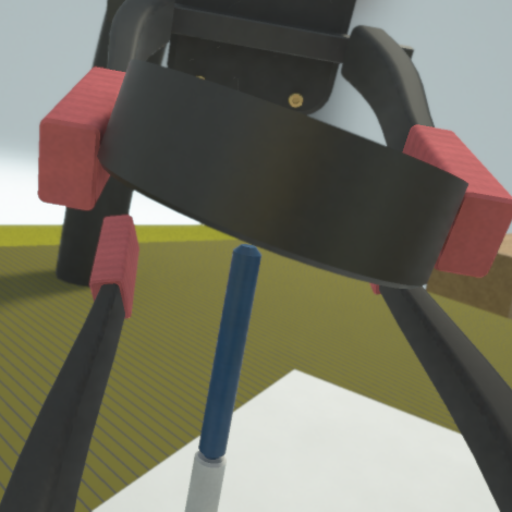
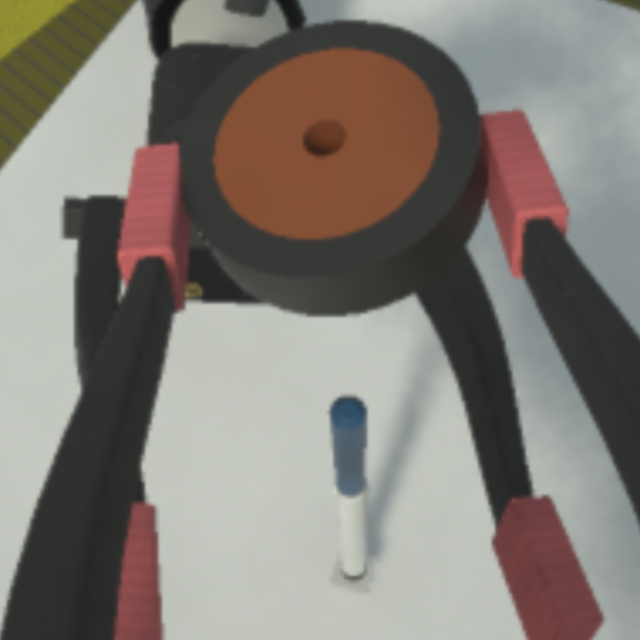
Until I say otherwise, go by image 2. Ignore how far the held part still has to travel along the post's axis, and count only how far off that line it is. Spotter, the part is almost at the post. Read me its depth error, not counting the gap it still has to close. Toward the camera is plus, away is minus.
-36.2 mm

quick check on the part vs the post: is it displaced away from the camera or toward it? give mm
away from the camera, 36.2 mm

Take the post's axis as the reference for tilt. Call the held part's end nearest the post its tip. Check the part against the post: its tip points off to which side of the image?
Right
